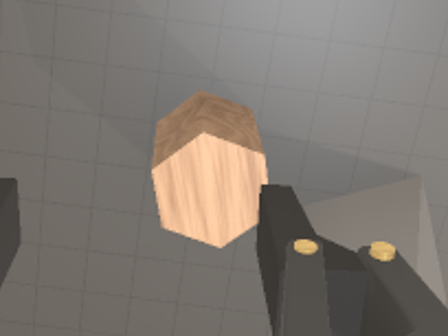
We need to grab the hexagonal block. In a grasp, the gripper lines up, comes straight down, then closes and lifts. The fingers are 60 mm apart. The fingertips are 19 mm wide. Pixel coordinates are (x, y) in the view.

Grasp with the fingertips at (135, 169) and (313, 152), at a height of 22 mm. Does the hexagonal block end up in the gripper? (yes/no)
yes
